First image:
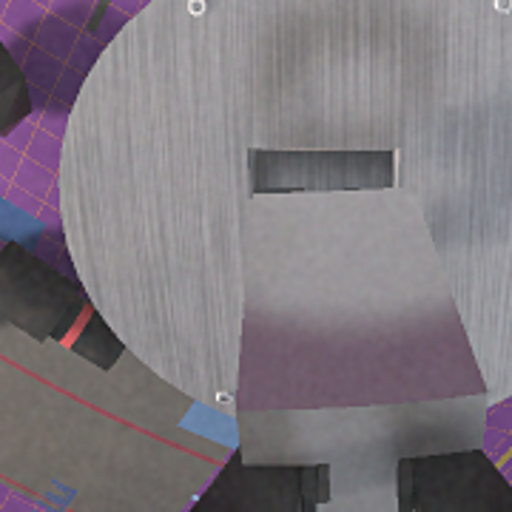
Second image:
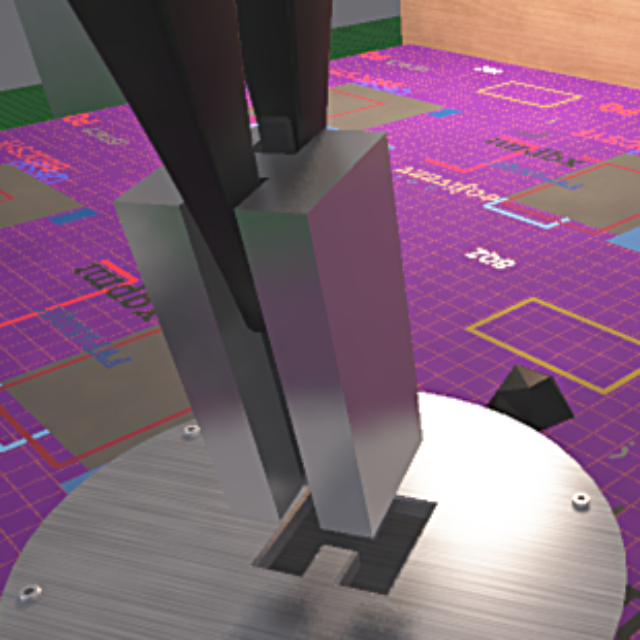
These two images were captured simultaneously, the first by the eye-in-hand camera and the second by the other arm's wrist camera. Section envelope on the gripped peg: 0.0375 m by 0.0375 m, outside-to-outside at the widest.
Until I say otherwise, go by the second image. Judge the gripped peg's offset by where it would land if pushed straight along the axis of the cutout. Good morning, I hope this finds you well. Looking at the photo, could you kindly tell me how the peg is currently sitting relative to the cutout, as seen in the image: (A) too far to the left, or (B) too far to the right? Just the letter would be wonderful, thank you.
A
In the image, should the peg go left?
No
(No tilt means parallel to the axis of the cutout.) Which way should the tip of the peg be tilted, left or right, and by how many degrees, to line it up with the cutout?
Left, 3 degrees
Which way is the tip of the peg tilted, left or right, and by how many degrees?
Right, 3 degrees
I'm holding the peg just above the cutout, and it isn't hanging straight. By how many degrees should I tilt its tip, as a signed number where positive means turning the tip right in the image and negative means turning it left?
-3°
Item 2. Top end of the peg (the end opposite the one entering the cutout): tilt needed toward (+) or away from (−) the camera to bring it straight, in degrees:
-3°
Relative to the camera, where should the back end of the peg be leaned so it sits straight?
Away from the camera
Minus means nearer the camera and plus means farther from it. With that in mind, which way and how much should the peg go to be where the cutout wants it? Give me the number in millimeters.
+3 mm
